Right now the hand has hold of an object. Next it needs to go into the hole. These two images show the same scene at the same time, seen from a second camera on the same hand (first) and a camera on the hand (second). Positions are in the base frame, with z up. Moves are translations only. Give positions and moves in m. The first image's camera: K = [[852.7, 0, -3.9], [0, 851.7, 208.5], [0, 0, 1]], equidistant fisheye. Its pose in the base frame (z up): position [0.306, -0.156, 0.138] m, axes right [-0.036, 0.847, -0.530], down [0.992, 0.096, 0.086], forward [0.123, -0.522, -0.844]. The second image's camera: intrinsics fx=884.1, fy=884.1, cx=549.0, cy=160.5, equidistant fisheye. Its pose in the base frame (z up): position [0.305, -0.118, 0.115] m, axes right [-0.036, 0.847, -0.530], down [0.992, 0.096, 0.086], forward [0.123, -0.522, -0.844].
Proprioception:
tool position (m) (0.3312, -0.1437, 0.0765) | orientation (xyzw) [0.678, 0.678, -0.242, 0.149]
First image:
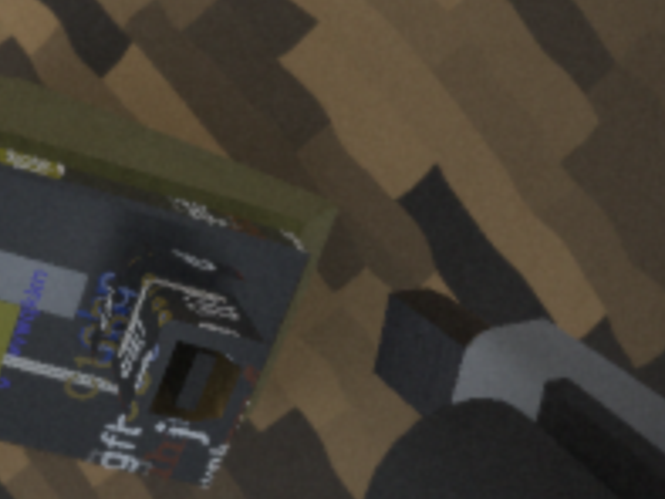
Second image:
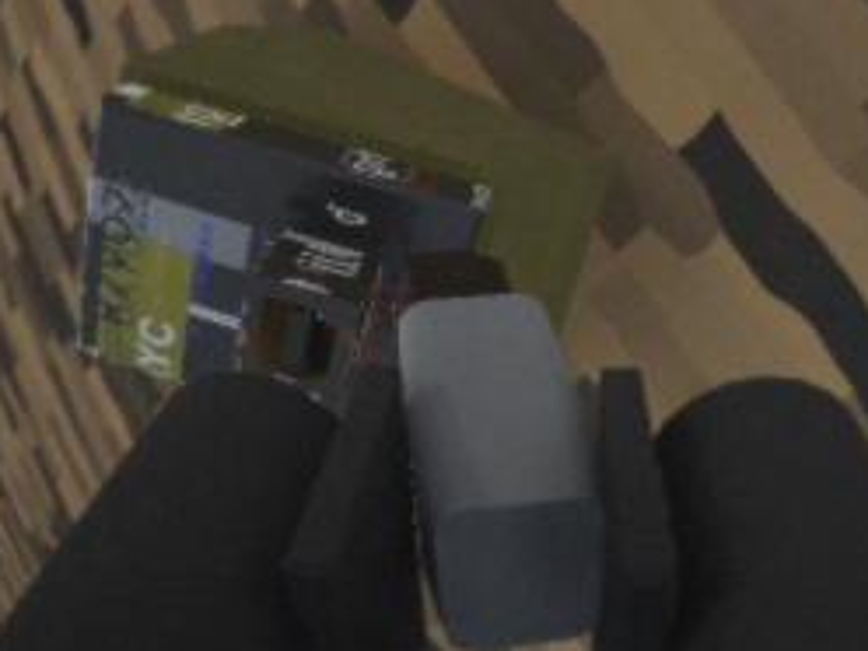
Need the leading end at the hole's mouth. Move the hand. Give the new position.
(0.3402, -0.1640, 0.0762)
